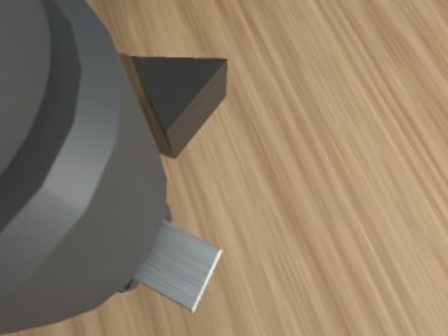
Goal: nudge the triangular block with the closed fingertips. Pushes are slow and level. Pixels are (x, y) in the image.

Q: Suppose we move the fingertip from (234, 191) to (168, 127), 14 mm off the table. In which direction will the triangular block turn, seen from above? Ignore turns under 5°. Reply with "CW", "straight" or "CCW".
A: CW
